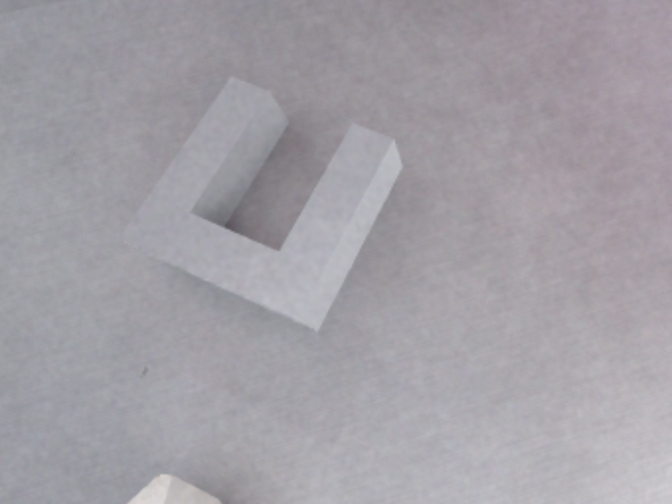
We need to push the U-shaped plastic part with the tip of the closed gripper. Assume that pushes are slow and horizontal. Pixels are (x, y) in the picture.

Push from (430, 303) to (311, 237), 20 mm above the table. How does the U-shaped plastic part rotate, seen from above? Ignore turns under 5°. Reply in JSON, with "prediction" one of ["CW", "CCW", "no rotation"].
{"prediction": "no rotation"}
